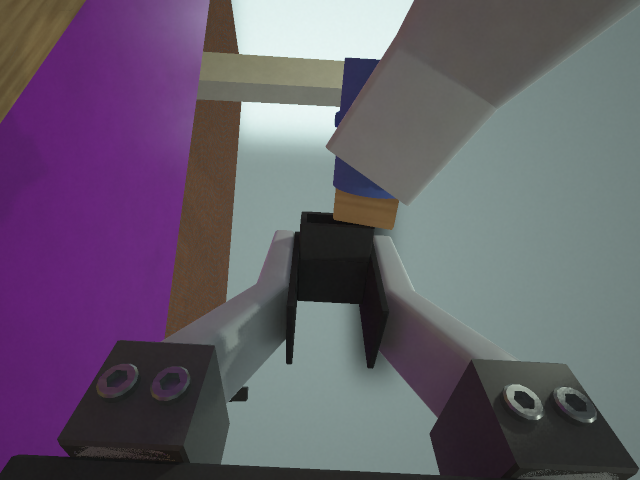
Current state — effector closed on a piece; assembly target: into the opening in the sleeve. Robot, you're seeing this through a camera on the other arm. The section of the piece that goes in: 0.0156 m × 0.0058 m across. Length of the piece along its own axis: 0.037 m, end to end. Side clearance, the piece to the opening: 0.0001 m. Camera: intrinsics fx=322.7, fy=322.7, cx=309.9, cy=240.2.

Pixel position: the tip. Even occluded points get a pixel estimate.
(363, 220)
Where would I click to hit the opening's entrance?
(336, 219)
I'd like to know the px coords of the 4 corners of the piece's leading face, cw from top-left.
(338, 211), (392, 221), (391, 230), (334, 219)
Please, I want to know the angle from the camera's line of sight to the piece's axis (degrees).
65°
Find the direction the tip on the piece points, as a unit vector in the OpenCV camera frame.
[-0.06, 0.86, 0.50]
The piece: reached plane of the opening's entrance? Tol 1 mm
yes
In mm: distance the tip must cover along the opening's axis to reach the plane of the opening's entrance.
0 mm
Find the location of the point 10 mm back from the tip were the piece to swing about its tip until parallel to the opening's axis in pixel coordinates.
(368, 183)
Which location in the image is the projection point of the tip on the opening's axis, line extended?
(336, 217)
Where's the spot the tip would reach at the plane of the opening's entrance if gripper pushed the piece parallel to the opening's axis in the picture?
(363, 222)
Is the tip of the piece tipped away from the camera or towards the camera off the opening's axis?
away
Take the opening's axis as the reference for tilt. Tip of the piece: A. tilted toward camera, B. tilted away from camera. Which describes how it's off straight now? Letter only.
B
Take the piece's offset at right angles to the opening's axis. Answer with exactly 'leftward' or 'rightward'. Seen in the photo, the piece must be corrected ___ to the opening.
leftward
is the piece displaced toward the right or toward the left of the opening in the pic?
toward the right
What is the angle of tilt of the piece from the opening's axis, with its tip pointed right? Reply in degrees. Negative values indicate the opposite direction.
-1
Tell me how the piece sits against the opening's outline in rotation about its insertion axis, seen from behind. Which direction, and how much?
Clockwise, 15 degrees
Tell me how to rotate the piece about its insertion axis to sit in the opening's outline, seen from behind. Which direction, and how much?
Counterclockwise, 15 degrees
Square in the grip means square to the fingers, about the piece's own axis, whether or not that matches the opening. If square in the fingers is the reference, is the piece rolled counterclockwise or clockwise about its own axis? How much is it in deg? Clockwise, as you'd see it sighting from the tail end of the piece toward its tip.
clockwise, 3°
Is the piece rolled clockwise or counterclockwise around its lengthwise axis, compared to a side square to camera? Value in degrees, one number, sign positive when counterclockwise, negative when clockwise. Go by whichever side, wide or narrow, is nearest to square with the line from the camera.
-4
